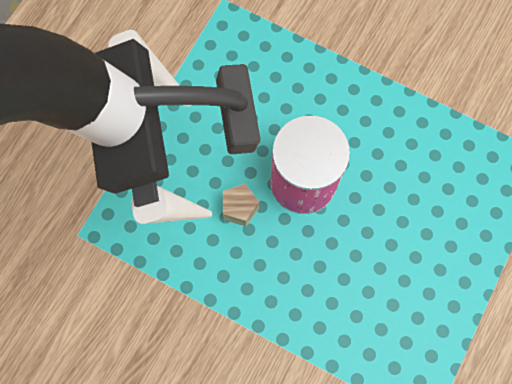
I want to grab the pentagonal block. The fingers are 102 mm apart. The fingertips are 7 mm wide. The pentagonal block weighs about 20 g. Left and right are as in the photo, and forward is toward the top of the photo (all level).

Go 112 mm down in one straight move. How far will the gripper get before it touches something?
All the way
